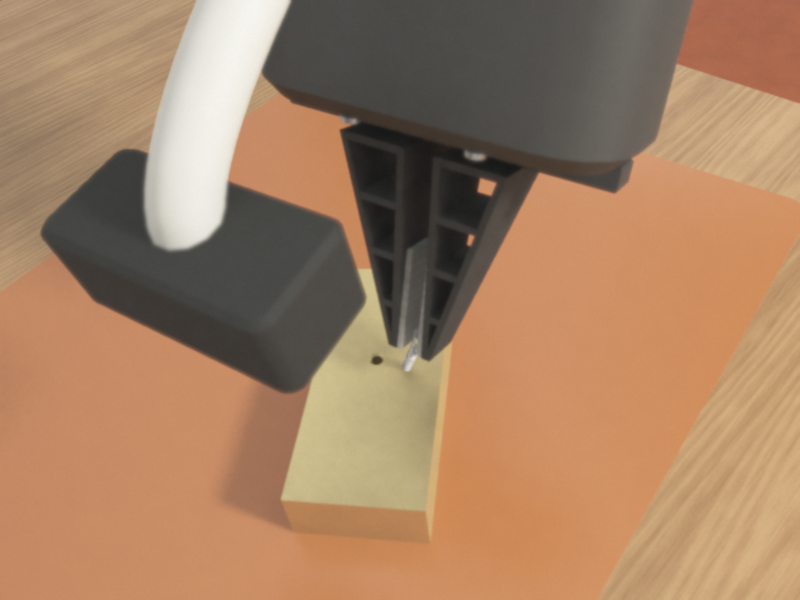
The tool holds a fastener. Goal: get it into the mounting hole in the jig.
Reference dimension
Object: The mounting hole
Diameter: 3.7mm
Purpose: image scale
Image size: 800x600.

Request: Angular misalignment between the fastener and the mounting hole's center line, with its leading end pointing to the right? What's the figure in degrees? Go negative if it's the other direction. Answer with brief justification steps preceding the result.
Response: Leading end at (406, 367)
10 mm back along its center line: (413, 351)
If it were straight, that would be at (403, 346)
The difference has a component of 9.0 px to the right
At about 3.32 px/mm, that's 9.0 / 3.32 = 2.7 mm
Its back end leans asin(2.7 / 10) = 16° that way, so its leading end points to the left
Answer: -16
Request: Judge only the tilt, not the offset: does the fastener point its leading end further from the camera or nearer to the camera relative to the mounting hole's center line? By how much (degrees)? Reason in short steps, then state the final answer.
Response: Leading end at (406, 367)
10 mm back along its center line: (413, 351)
If it were straight, that would be at (403, 346)
The difference has a component of 5.0 px nearer to the camera
At about 2.55 px/mm, that's 5.0 / 2.55 = 2.0 mm
Its back end leans asin(2.0 / 10) = 12° that way, so its leading end points further from the camera
Answer: Further, 12°
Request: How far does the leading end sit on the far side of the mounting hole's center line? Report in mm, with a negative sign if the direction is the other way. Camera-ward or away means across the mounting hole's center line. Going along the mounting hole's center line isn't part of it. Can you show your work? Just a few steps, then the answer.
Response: Leading end at (406, 367), mounting hole at (376, 359)
Gap along the axis ≈ 0.6 mm
Pushed straight in, it lands at (406, 368)
Its miss has a component of 13.9 px nearer to the camera
Scale that way ≈ 2.48 px/mm
Offset = 13.9 / 2.48 = 5.6 mm
Answer: -5.6
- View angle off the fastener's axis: 31°
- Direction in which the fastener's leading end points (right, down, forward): [-0.21, 0.55, 0.81]
